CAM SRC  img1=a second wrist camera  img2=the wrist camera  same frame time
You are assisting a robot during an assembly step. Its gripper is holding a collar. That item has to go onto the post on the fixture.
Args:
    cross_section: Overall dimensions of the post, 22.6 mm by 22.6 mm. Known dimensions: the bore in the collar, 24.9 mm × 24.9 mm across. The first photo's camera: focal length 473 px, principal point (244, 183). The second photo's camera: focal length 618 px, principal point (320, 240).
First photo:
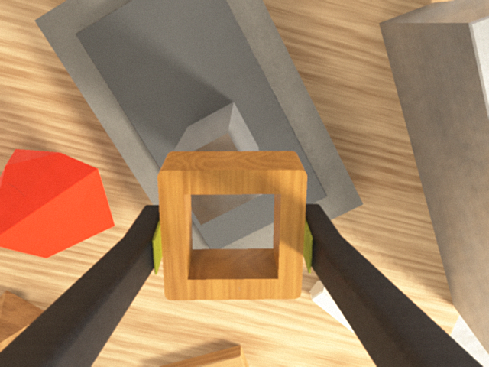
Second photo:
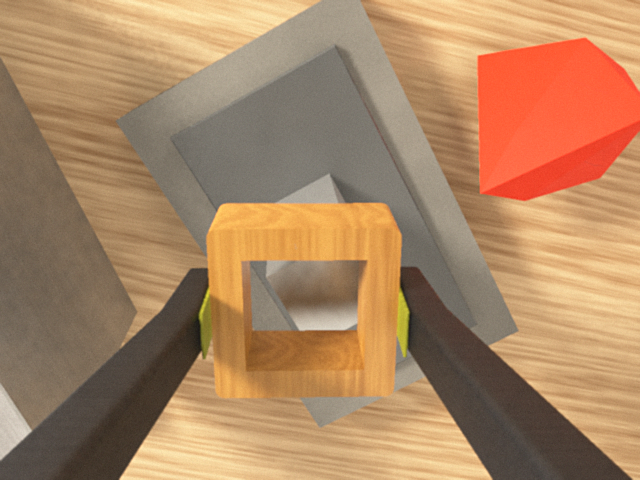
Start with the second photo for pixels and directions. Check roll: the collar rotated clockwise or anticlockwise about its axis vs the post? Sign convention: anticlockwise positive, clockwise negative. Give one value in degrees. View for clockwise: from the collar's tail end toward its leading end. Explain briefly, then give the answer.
Across its leading end, its midline runs from (222, 282) to (386, 281)
Matched to the post, that would run from (234, 318) to (377, 244)
So it's rolled about 29° clockwise
Answer: -29
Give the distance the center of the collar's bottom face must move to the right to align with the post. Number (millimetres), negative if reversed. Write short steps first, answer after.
Leading end at (304, 282), post at (328, 292)
Gap along the axis ≈ 8.8 mm
Pushed straight on, it lands at (303, 267)
Its miss has a component of 21.4 px to the left
Scale that way ≈ 4.05 px/mm
Offset = 21.4 / 4.05 = 5.3 mm
Answer: 5.3
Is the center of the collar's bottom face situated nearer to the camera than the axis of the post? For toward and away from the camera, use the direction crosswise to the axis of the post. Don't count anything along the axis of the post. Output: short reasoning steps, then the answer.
The second photo: leading end at (304, 282), post at (328, 292)
The first photo: leading end at (232, 211), post at (213, 180)
Let g be the gap along the axis, d the offset away from the second photo's camera, and s the offset to the right in the second photo
s ≈ -5.3 mm
In the second photo it looks -3.3 mm out along the axis: 0.43 g + 0.9 d + 0.04 s = -3.3
In the first photo it looks 8.0 mm out along the axis: 0.32 g - 0.89 d + 0.32 s = 8.0
Solving: g = 8.9 mm, d = -7.7 mm
Answer: Yes
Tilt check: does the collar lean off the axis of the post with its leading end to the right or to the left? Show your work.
Leading end at (304, 282)
10 mm back along its center line: (304, 300)
If it were straight, that would be at (306, 301)
The difference has a component of 1.5 px to the left
At about 4.63 px/mm, that's 1.5 / 4.63 = 0.3 mm
Its tail end leans asin(0.3 / 10) = 2° that way, so its leading end points to the right
Answer: Right
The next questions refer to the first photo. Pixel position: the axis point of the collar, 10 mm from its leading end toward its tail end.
(232, 225)
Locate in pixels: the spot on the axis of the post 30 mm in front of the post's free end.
(205, 217)
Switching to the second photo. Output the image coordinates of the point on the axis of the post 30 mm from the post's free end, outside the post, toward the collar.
(338, 355)
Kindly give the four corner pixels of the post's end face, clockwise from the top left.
(266, 277), (347, 234), (388, 307), (310, 347)
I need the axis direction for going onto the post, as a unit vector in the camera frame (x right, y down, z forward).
[-0.06, -0.35, 0.94]
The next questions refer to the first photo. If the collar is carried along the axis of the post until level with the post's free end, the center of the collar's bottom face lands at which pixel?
(233, 201)
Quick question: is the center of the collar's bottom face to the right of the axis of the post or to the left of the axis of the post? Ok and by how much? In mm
7.1 mm right
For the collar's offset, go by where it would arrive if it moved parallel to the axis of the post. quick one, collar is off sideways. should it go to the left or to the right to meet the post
to the left
